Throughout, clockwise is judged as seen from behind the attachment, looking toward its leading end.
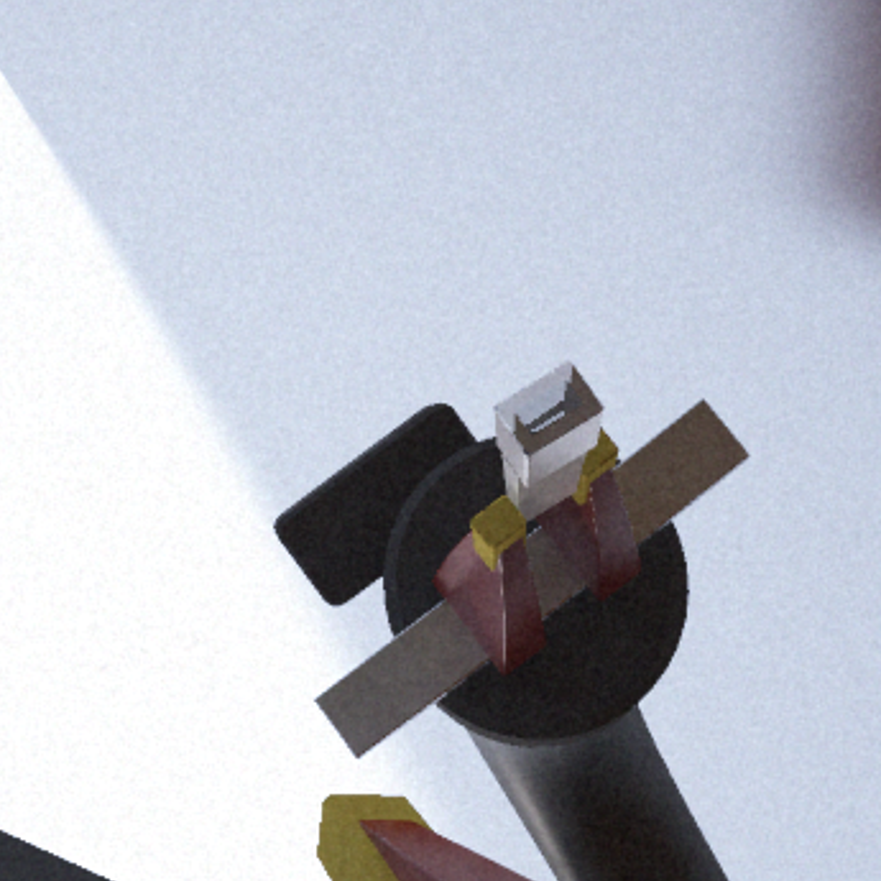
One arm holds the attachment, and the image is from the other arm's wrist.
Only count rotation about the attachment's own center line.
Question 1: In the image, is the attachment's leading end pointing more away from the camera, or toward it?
toward

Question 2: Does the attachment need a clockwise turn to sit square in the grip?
yes
